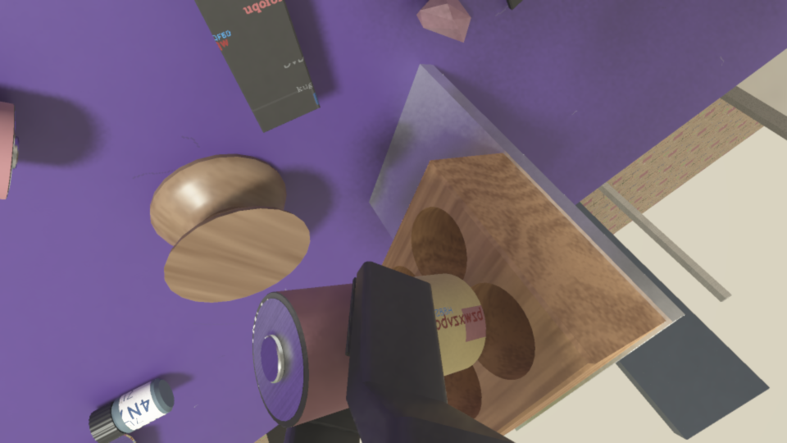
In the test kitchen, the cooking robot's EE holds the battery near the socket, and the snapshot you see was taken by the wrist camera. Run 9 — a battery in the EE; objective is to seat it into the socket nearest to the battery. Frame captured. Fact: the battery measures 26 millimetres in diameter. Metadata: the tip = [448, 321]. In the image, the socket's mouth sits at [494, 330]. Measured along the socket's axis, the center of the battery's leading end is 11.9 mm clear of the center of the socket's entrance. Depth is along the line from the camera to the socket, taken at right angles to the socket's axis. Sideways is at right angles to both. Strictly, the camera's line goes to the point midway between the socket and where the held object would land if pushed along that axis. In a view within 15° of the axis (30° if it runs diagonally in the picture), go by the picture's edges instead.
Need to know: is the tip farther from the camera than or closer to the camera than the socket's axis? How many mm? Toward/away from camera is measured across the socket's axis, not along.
Farther, 2.0 mm
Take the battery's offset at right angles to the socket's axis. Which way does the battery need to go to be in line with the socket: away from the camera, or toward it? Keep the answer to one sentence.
It needs to go toward the camera.
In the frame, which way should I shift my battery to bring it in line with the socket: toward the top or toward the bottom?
bottom
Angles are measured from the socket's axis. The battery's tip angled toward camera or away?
away
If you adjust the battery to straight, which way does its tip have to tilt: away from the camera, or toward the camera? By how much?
Toward the camera, 10 degrees
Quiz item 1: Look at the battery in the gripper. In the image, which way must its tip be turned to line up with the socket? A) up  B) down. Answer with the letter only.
A
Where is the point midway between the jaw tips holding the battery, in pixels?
[361, 323]
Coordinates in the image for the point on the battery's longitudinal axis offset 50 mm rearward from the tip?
[275, 358]
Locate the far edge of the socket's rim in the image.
[466, 340]
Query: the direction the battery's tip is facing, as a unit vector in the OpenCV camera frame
[0.77, 0.01, 0.64]
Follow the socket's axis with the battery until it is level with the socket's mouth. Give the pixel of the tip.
[479, 309]
